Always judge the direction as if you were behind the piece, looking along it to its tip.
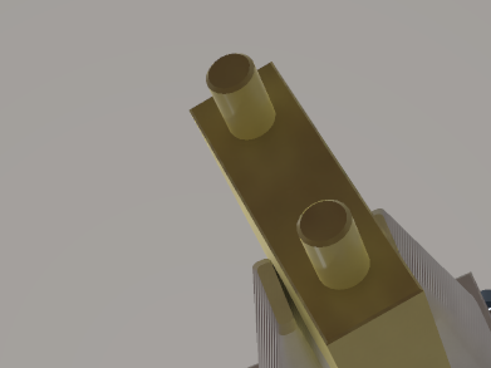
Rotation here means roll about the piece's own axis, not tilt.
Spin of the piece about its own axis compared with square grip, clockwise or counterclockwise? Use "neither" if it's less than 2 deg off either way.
clockwise

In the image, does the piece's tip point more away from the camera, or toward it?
toward

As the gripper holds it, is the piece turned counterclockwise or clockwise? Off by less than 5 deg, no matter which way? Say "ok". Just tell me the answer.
clockwise
